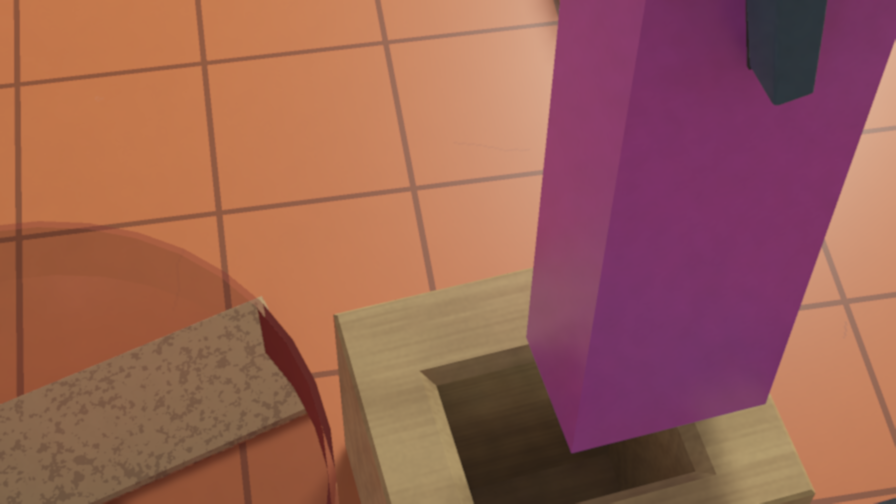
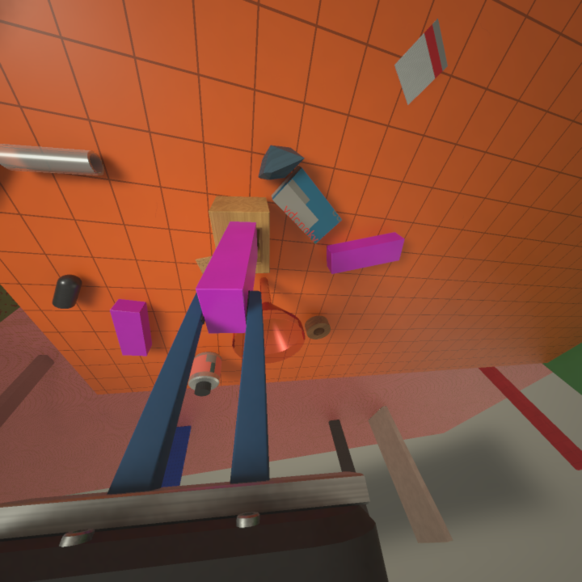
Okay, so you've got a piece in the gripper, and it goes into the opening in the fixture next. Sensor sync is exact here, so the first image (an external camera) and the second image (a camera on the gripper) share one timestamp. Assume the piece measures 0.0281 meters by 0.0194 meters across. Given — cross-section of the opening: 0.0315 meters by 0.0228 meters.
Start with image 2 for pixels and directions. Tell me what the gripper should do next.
Swing the piece's rear end 5° to the right, pivoting on its leading end. Shift the piece 2.2 mm to the right and 11.0 mm further from the camera. Then slide it straight in.
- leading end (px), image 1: (643, 371)
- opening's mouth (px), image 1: (565, 421)
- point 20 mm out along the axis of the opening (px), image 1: (578, 353)
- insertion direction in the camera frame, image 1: [-0.02, 0.54, 0.84]
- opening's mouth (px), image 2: (247, 247)
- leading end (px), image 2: (244, 239)
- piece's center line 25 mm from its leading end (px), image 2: (240, 253)
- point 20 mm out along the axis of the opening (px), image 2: (246, 259)
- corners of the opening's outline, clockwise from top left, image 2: (231, 230), (259, 229), (260, 263), (235, 263)
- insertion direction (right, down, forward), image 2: [-0.16, -0.62, 0.77]
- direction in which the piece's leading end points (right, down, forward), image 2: [-0.07, -0.61, 0.79]
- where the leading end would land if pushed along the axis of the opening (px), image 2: (244, 235)
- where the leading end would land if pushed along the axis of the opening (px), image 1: (636, 396)

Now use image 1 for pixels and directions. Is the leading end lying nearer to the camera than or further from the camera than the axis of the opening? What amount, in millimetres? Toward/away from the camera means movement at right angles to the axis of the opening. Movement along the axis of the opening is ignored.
further, 6.7 mm

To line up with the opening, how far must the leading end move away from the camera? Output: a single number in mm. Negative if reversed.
-6.7
